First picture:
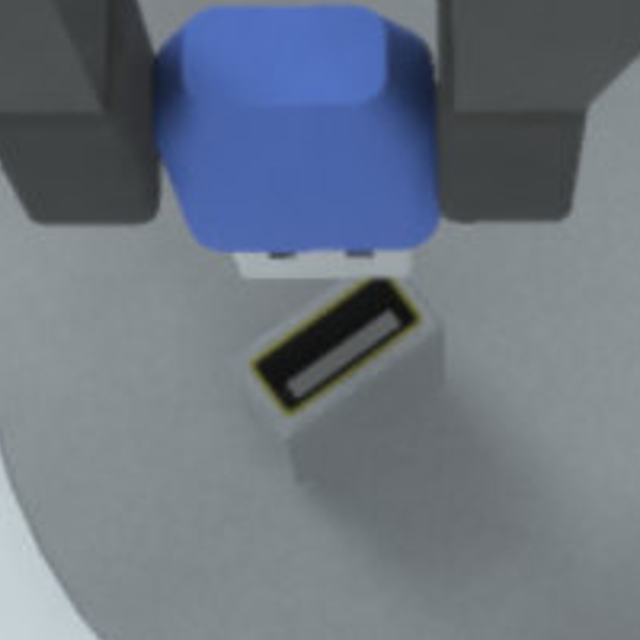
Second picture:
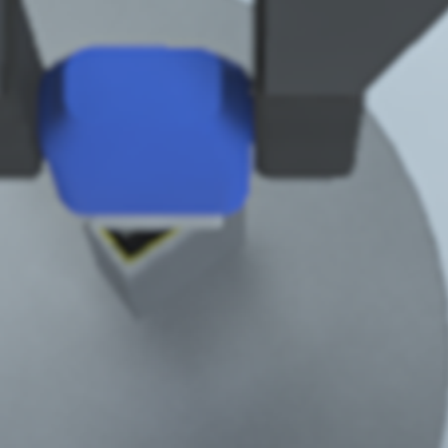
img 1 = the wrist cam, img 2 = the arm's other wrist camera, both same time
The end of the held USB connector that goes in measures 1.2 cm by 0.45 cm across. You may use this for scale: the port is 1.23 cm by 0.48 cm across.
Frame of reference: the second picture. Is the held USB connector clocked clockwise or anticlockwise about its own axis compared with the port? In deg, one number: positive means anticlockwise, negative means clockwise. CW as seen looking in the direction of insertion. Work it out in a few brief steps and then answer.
Across its bottom, its midline runs from (93, 204) to (221, 204)
Matched to the port, that would run from (105, 241) to (209, 168)
So it's rolled about 36° clockwise
Final answer: -36

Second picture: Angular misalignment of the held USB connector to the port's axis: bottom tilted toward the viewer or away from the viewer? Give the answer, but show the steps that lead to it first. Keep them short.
Bottom at (157, 204)
30 mm back along its center line: (145, 105)
If it were straight, that would be at (137, 95)
The difference has a component of 11.6 px toward the viewer
At about 12.16 px/mm, that's 11.6 / 12.16 = 1.0 mm
Its upper end leans asin(1.0 / 30) = 2° that way, so its bottom points away from the viewer
Final answer: away

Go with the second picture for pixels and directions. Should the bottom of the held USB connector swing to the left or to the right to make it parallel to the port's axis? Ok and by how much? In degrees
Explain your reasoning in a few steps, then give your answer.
Bottom at (157, 204)
30 mm back along its center line: (145, 105)
If it were straight, that would be at (137, 95)
The difference has a component of 6.5 px to the right
At about 12.85 px/mm, that's 6.5 / 12.85 = 0.5 mm
Its upper end leans asin(0.5 / 30) = 1° that way, so its bottom points to the left
Final answer: right, 1 deg

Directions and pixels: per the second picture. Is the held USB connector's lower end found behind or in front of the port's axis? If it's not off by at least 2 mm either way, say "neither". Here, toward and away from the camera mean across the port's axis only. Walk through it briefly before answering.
The second picture: bottom at (157, 204), port at (163, 208)
The first picture: bottom at (326, 248), port at (336, 342)
Let g be the gap along the axis, d the offset away from the second picture's camera, and s the offset to the right in the second picture
s ≈ -0.5 mm
In the second picture it looks 0.5 mm out along the axis: 0.29 g + 0.96 d = 0.5
In the first picture it looks 6.6 mm out along the axis: 0.25 g - 0.97 d - 0.01 s = 6.6
Solving: g = 13.1 mm, d = -3.4 mm
Final answer: in front

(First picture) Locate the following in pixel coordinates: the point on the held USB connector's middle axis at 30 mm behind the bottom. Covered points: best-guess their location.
(291, 88)

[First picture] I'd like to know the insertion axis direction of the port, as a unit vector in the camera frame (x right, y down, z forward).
[-0.01, 0.22, 0.98]

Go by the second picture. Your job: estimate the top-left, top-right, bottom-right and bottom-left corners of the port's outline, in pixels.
(100, 225), (198, 156), (226, 192), (128, 262)

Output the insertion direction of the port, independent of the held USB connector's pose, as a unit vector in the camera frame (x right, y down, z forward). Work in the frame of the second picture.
[-0.01, 0.22, 0.97]

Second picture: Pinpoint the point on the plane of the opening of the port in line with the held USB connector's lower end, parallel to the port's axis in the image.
(164, 241)

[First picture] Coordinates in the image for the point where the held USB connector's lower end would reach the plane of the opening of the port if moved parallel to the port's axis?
(334, 298)

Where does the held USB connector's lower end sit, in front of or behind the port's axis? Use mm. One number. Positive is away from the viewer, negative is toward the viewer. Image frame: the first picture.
3.4

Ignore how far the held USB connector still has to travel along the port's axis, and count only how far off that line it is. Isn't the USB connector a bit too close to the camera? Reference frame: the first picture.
No
